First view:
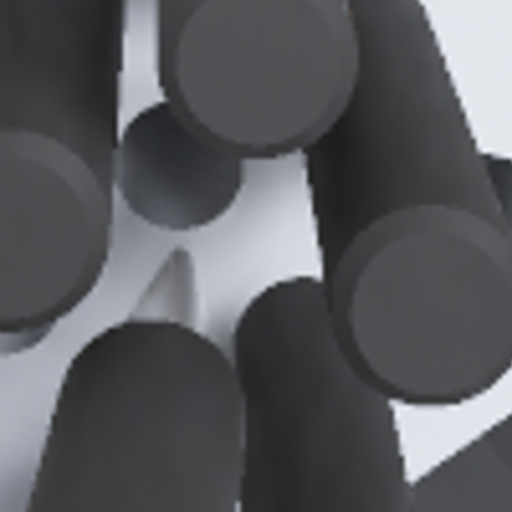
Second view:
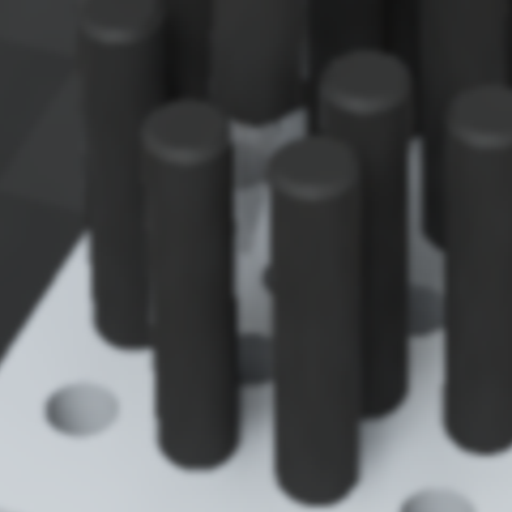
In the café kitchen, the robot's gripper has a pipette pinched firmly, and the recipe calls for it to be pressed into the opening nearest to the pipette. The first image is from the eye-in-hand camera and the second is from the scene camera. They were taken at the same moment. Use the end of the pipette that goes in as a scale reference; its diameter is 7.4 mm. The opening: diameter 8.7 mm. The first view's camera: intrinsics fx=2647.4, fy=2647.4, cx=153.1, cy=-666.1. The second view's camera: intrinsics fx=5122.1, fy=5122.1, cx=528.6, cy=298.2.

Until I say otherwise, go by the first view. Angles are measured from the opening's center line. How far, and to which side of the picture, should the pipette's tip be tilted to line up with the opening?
4° to the left

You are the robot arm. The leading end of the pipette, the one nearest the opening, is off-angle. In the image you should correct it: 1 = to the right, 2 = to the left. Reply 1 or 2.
2
